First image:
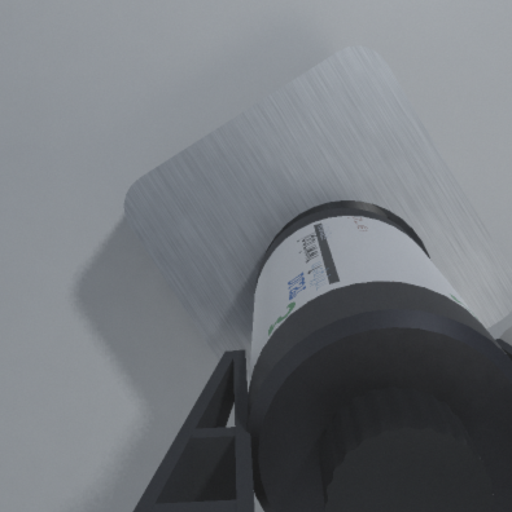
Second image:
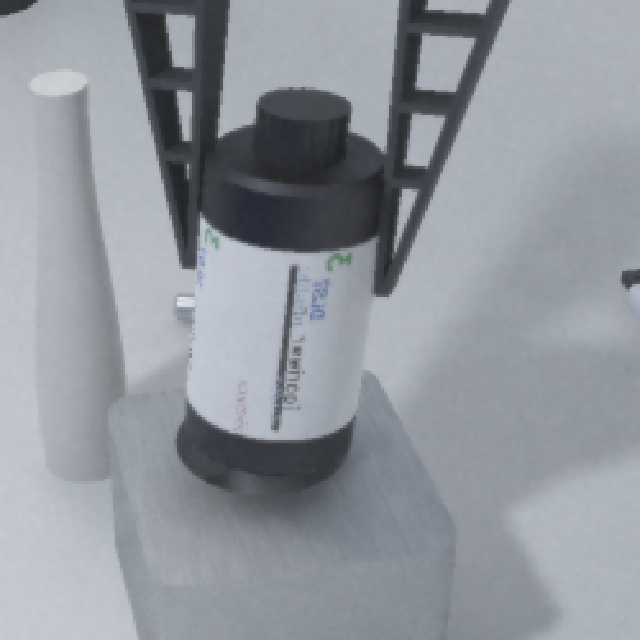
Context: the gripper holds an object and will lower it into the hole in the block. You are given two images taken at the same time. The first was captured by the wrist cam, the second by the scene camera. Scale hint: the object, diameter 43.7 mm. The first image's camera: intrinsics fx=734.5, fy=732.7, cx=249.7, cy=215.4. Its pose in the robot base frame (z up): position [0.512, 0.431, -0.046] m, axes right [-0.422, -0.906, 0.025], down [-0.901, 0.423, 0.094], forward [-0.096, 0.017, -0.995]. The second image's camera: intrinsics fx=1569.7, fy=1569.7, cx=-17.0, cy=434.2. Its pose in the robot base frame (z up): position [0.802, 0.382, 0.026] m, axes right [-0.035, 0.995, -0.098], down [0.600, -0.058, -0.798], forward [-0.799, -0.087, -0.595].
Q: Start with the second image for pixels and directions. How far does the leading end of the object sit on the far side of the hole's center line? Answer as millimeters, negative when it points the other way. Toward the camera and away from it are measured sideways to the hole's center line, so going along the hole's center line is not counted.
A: -0.4
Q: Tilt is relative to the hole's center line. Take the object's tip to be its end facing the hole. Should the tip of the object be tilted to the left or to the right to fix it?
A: The tip should be tilted to the right.
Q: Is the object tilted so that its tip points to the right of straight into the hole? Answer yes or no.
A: no
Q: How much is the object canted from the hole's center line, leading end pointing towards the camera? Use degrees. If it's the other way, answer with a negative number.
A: +5
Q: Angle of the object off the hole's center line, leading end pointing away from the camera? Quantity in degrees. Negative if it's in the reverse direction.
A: -5
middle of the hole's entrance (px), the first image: (346, 289)
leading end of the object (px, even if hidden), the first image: (342, 291)
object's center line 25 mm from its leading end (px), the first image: (353, 326)
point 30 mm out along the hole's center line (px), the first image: (368, 316)
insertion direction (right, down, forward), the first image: [-0.03, -0.09, 1.00]
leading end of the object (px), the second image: (267, 434)
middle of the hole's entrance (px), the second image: (261, 440)
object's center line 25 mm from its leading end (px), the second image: (276, 351)
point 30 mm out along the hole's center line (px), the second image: (262, 346)
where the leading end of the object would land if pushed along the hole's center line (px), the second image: (267, 441)
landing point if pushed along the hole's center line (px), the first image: (340, 289)
